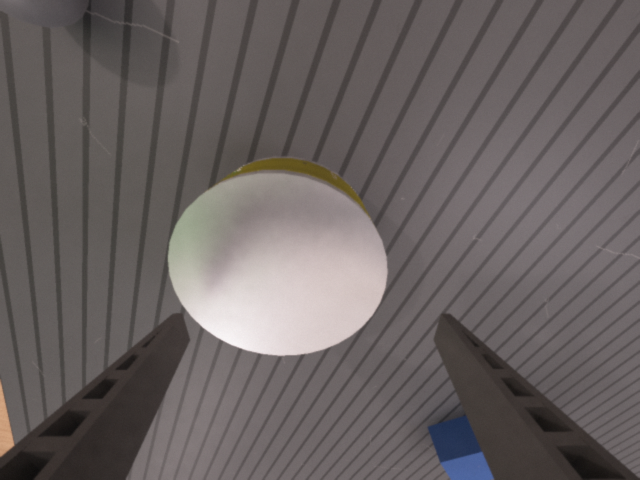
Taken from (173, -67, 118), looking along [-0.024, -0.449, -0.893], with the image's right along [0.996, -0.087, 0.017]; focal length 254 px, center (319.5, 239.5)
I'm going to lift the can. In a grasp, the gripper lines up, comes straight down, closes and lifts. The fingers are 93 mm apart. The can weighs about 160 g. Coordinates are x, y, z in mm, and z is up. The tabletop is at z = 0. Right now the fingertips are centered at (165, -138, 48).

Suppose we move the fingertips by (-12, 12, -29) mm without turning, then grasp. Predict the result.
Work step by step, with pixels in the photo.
Open fingertips: (180, 260) and (386, 262)
Their height above the table: 19 mm
Way in: clear.
The fingers overlap it by 16 mm from their tips.
Width at the pads: 84 mm
Once gripped, the pads press on it head-on.
Weight: about 160 g
Center of mass: (284, 258), 1 mm horizontally from the middle of where it's gripped
The pads can hold that.
Answer: It's held firmly, and lifts cleanly.

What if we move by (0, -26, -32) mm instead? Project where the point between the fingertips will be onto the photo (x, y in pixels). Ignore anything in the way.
(318, 316)

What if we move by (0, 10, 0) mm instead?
(310, 305)

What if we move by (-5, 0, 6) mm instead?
(299, 340)

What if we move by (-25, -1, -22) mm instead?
(258, 296)

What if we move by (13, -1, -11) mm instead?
(346, 306)

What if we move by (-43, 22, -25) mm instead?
(208, 253)

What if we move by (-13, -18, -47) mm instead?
(295, 290)
